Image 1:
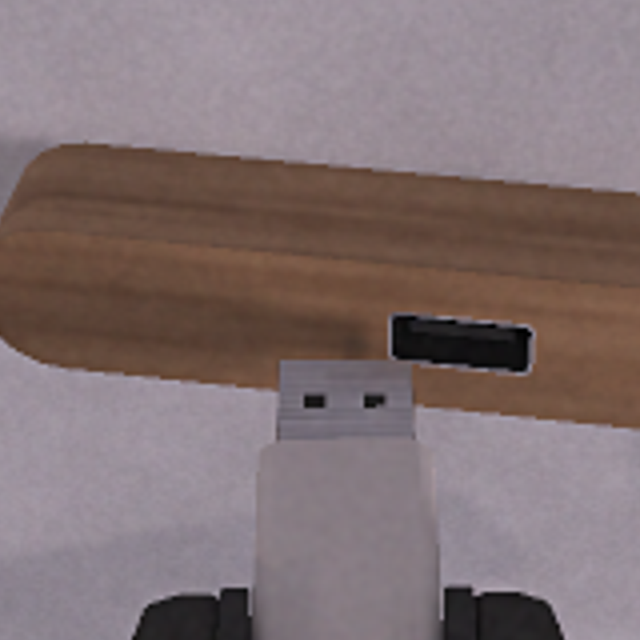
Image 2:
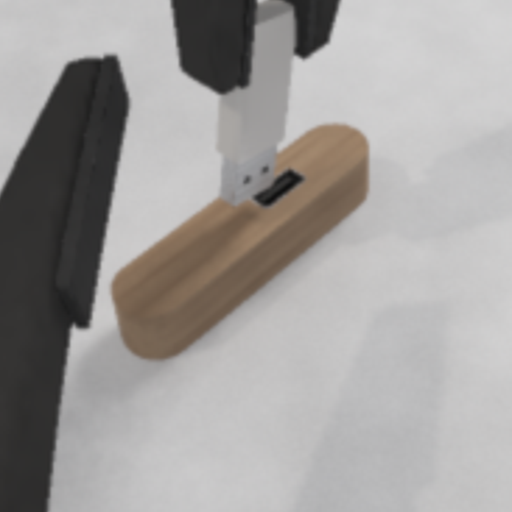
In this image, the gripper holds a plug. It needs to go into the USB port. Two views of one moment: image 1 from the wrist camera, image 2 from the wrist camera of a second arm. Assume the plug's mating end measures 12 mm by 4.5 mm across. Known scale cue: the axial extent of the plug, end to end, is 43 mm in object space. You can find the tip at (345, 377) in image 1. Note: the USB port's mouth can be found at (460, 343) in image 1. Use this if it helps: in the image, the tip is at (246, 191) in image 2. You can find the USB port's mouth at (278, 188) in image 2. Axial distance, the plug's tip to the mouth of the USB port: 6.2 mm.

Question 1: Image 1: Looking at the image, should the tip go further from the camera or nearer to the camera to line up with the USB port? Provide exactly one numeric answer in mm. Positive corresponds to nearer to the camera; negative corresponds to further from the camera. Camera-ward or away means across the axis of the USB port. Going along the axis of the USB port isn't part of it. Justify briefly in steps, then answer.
Image 1: tip at (345, 377), USB port at (460, 343)
Image 2: tip at (246, 191), USB port at (278, 188)
Let g be the gap along the axis, d the offset away from image 1's camera, and s the offset to the right in image 1
s ≈ -9.5 mm
In image 1 it looks 5.0 mm out along the axis: 0.63 g + 0.77 d + 0.03 s = 5.0
In image 2 it looks -0.3 mm out along the axis: 0.73 g - 0.56 d + 0.39 s = -0.3
Solving: g = 6.1 mm, d = 1.9 mm
Answer: 1.9
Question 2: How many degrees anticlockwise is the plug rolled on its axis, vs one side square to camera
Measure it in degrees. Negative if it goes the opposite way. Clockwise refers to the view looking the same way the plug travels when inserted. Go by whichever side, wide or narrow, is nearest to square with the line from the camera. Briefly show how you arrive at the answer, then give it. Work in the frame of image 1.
Across its tip, its midline runs from (278, 378) to (411, 377)
Square to the camera, that would run from (278, 378) to (411, 377)
So it's rolled about 0°
Answer: 0
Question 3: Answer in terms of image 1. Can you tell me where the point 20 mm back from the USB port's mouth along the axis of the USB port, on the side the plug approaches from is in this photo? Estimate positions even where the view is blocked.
(429, 491)
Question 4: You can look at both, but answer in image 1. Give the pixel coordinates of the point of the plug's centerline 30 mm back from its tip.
(347, 621)
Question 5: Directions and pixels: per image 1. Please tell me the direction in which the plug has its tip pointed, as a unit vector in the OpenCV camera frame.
[0.00, -0.74, 0.67]
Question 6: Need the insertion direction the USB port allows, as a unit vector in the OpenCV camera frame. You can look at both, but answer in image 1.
[0.18, -0.72, 0.67]
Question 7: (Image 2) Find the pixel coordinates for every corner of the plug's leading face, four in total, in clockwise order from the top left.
(218, 197), (258, 175), (273, 185), (234, 207)
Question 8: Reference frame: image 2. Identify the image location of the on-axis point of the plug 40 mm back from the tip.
(261, 24)
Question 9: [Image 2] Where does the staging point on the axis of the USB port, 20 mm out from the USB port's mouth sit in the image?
(274, 118)
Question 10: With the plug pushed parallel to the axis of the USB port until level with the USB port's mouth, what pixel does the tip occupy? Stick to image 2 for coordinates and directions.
(248, 212)
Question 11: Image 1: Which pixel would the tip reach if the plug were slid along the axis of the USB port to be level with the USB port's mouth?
(356, 335)
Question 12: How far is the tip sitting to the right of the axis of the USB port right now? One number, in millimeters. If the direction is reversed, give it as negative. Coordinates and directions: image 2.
-6.9
